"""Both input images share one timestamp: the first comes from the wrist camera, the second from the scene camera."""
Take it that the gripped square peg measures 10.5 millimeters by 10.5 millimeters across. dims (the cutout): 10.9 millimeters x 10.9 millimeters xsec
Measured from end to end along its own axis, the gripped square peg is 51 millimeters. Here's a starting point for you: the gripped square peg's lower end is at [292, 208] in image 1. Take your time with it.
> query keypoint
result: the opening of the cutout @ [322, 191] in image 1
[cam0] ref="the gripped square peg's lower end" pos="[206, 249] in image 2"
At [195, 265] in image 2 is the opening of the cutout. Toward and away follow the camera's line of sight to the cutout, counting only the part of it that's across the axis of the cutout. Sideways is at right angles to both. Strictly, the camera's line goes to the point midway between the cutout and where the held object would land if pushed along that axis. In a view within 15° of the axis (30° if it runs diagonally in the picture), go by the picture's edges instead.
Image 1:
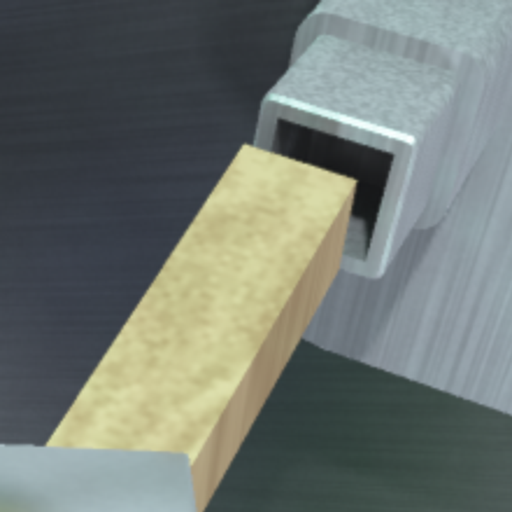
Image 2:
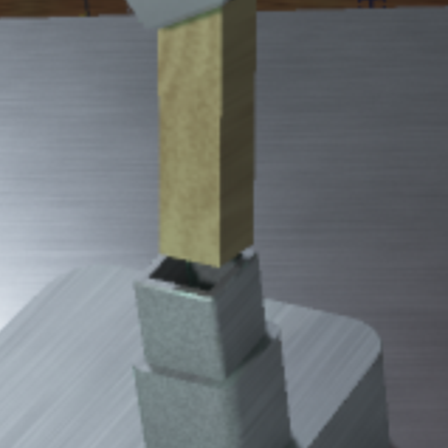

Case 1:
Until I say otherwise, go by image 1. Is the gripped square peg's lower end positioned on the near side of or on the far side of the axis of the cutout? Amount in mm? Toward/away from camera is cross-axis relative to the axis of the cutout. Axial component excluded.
far side, 1.5 mm
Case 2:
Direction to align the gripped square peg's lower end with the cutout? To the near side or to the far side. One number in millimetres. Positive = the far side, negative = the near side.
-1.5
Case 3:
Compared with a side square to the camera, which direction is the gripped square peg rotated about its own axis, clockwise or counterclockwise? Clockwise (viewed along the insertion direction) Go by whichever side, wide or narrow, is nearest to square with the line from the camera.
counterclockwise
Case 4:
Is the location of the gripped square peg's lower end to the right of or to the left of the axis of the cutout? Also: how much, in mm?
left, 1.2 mm
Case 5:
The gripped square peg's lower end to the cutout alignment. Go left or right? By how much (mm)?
right, 1.2 mm
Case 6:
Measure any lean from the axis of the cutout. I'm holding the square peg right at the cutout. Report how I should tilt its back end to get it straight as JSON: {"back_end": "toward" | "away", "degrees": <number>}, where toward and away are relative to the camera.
{"back_end": "toward", "degrees": 12}
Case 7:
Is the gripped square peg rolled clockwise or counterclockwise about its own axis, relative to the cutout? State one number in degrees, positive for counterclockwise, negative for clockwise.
0
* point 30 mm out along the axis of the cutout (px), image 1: [196, 361]
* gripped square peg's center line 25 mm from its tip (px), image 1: [176, 399]
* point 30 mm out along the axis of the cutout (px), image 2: [173, 94]
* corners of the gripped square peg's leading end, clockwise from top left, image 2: [158, 253], [194, 231], [253, 244], [219, 267]
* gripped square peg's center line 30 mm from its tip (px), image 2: [207, 60]
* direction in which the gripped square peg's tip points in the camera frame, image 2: [-0.03, 0.94, 0.33]
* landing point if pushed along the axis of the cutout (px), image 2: [208, 264]
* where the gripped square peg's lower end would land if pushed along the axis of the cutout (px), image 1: [302, 194]
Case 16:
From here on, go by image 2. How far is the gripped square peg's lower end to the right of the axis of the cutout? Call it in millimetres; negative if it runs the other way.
1.9
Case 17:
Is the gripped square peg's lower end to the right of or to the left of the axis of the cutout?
right
